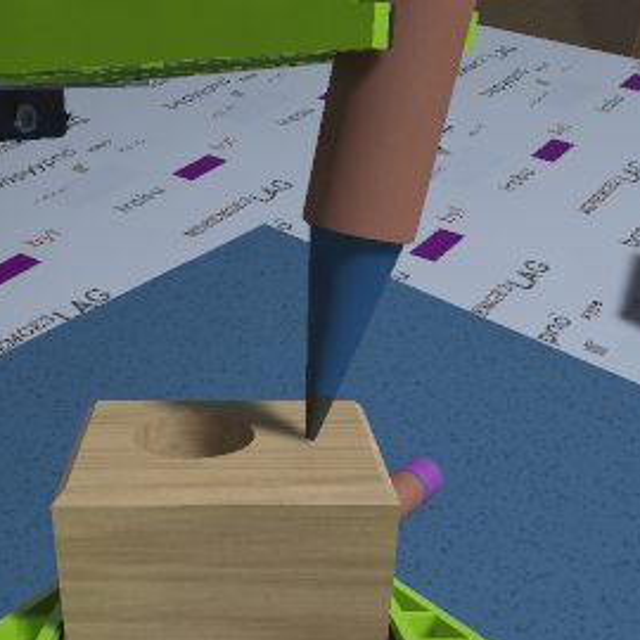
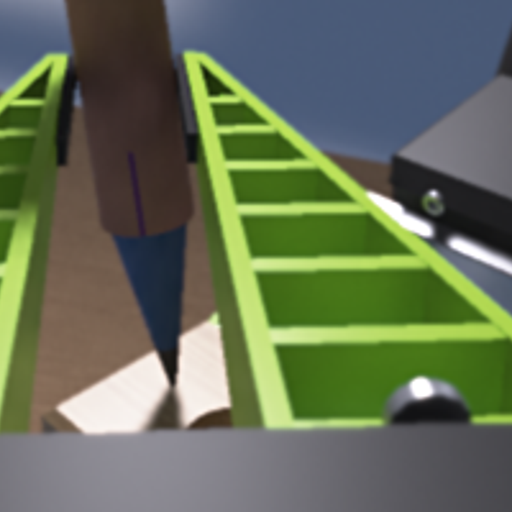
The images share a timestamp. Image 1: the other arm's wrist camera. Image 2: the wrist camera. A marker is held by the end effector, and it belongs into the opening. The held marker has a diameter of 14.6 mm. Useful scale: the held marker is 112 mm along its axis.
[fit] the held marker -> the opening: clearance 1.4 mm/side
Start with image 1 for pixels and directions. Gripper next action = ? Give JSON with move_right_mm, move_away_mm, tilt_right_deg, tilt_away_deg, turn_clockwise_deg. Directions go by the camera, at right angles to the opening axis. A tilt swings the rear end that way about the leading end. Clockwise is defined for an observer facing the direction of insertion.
{"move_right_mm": -16.5, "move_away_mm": 1.7, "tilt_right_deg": -10, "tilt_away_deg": -2, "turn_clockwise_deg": 0}
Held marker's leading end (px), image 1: [310, 438]
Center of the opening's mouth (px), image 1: [193, 434]
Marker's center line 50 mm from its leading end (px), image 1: [401, 37]
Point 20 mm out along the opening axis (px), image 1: [190, 292]
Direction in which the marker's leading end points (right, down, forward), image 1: [-0.19, 0.88, 0.44]
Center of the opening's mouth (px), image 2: [239, 447]
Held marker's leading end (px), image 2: [173, 383]
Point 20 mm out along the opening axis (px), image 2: [242, 329]
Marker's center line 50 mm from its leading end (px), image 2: [127, 80]
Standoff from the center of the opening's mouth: 0.0003 m
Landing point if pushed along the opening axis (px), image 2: [173, 385]
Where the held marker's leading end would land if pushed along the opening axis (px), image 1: [310, 440]
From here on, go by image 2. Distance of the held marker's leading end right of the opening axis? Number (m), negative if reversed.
-0.0102
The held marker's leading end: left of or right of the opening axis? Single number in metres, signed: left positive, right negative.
0.0102
